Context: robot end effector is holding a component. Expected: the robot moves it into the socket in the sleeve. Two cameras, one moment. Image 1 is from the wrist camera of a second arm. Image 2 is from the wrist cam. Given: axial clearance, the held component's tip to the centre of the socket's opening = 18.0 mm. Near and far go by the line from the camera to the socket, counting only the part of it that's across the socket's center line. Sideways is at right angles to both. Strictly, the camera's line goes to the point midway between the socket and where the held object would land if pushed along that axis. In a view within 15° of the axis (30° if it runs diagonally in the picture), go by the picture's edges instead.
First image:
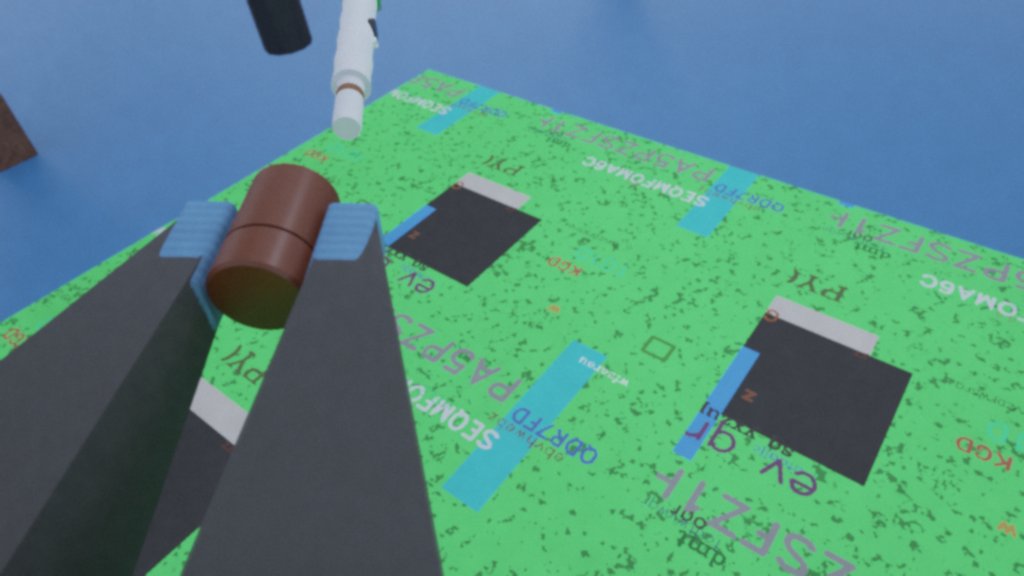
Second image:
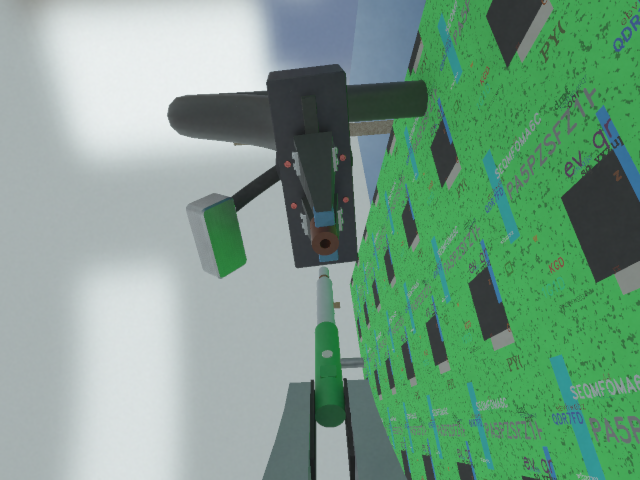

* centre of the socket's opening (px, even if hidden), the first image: [296, 199]
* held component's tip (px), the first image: [346, 128]
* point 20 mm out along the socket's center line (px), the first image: [321, 135]
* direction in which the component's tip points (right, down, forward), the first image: [0.10, 0.74, -0.66]
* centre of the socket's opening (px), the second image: [325, 243]
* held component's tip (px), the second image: [323, 270]
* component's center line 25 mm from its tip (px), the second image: [324, 294]
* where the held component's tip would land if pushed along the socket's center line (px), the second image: [321, 253]
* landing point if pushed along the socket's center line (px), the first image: [326, 186]
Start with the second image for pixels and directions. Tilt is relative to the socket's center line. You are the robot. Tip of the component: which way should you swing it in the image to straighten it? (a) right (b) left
b
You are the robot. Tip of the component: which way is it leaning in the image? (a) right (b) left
a
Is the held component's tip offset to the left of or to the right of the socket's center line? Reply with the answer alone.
left
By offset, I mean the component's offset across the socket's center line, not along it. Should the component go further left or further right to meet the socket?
right
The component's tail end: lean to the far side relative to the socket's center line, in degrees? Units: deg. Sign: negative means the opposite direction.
-7
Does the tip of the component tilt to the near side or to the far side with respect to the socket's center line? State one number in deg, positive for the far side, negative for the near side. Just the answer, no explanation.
7
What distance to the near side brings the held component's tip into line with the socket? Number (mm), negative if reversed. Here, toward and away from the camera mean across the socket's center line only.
5.8
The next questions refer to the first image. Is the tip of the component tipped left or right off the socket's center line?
right
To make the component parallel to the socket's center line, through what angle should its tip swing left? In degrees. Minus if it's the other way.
7
